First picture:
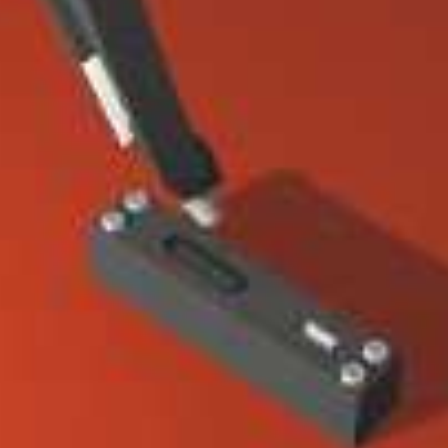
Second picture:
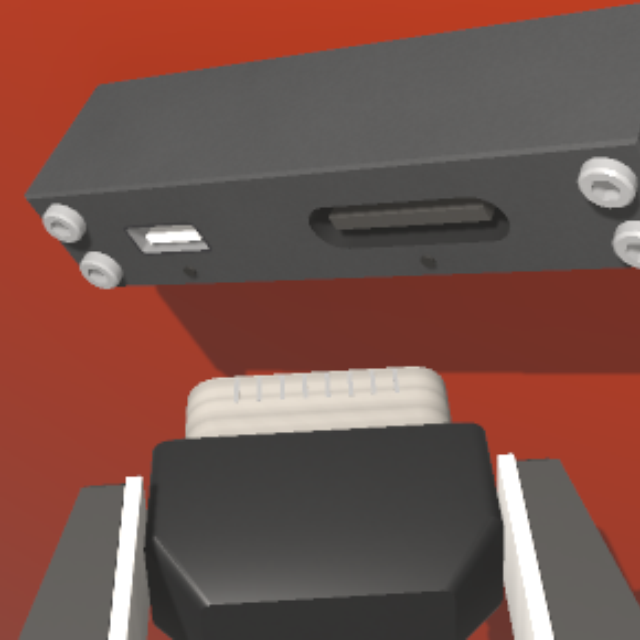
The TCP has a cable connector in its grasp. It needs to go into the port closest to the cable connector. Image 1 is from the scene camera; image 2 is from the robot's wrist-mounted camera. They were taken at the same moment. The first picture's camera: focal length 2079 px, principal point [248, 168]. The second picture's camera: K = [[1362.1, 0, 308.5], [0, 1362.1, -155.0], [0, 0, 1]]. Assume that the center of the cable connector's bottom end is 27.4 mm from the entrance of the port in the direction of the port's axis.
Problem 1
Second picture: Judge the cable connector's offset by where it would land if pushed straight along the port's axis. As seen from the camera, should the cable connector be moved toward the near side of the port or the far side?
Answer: far

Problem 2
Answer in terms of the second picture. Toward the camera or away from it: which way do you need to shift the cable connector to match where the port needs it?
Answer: Away

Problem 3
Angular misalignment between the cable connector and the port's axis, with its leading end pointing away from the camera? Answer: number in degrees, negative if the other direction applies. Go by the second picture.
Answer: 20

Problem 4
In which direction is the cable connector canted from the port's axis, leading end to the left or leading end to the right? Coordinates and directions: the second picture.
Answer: left

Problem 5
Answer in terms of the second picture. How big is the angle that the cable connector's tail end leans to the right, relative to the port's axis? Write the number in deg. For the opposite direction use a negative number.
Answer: 19

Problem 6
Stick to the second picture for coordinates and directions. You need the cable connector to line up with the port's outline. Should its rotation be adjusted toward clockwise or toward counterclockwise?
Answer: It should be adjusted toward counterclockwise.

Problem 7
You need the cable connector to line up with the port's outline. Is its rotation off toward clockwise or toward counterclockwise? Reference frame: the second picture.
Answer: It's off toward clockwise.
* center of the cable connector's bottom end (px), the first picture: [199, 204]
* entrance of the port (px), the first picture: [205, 263]
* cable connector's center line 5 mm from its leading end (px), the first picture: [192, 189]
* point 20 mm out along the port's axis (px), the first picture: [205, 215]
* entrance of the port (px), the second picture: [405, 224]
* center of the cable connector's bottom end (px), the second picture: [316, 396]
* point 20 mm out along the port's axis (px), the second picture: [352, 357]
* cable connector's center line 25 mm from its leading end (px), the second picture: [327, 595]
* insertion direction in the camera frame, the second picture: [0.36, -0.57, 0.74]
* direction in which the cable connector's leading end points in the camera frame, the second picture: [-0.03, -0.38, 0.92]
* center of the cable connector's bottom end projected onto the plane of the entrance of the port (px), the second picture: [393, 209]
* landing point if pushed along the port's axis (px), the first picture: [200, 269]

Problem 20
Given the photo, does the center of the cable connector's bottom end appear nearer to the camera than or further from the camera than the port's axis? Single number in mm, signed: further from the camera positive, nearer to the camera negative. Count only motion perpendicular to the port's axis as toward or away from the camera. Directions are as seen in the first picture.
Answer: -2.4

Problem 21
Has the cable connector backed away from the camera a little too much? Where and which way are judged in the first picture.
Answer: No
